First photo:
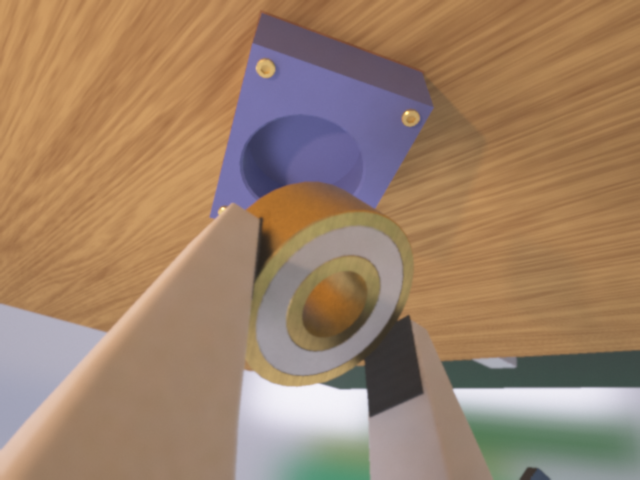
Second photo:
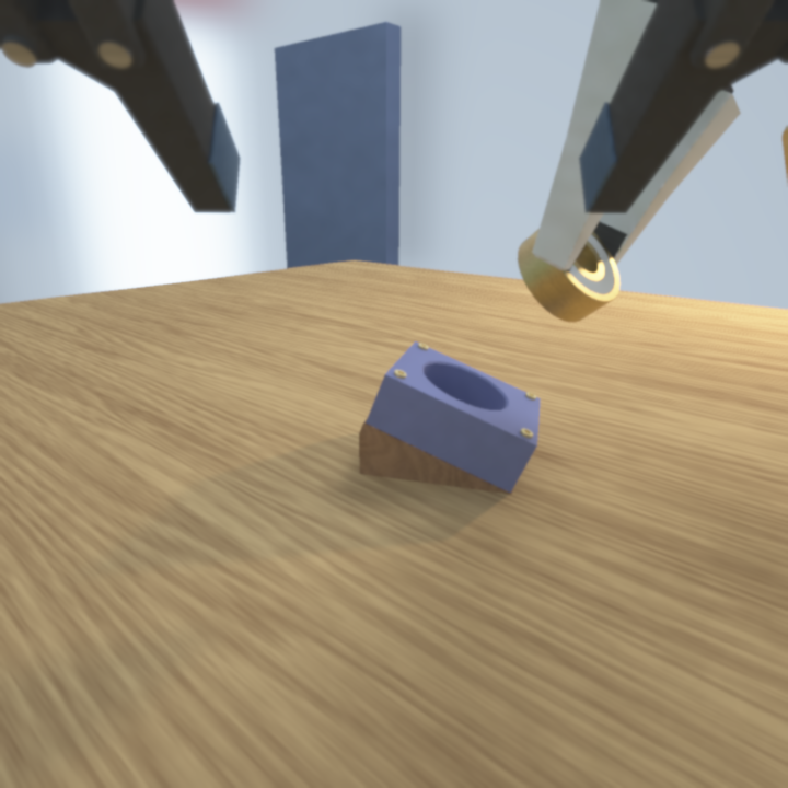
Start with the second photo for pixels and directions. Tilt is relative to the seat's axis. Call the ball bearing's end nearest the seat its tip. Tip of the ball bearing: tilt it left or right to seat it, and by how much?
Right by 23.6°
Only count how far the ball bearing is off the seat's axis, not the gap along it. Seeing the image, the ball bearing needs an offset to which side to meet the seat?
The left
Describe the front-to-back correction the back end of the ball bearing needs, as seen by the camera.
Leaning away from the camera
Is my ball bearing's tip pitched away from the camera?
Yes.
